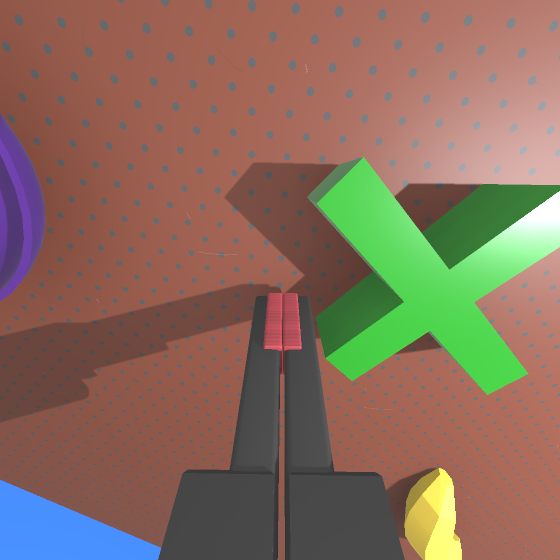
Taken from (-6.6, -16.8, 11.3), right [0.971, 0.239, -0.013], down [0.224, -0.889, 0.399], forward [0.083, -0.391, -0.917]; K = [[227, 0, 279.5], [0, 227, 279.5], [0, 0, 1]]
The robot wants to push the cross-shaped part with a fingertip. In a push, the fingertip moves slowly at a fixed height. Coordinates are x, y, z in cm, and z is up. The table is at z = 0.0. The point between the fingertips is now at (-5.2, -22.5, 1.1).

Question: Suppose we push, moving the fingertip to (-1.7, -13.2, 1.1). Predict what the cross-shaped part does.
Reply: It slides, and turns clockwise by about 45° (seen from above).
